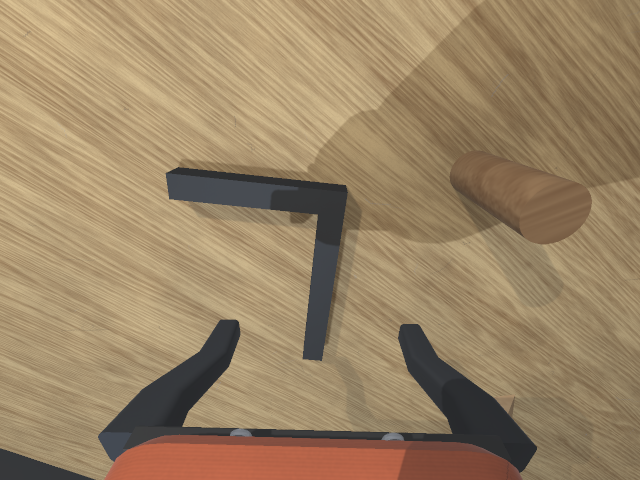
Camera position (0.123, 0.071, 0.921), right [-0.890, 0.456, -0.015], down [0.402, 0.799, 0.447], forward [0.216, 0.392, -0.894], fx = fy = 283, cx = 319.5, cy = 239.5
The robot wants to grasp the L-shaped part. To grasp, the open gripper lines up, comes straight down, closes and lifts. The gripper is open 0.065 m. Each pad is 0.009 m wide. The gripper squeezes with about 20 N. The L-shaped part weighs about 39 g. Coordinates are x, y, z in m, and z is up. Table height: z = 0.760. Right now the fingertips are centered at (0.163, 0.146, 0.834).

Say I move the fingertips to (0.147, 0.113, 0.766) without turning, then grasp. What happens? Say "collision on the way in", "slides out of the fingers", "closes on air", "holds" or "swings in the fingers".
collision on the way in

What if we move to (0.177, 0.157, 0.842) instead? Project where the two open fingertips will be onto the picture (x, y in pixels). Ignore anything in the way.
(221, 371) and (379, 375)

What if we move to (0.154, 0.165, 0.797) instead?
(291, 296) and (410, 299)

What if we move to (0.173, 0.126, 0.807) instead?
(213, 266) and (350, 269)

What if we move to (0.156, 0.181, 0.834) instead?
(296, 375) and (440, 379)

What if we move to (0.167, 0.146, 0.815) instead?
(244, 301) and (382, 304)

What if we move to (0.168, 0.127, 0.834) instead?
(201, 300) and (369, 304)

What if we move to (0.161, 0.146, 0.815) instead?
(253, 298) and (392, 301)

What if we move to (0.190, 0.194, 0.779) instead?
(268, 330) and (365, 332)
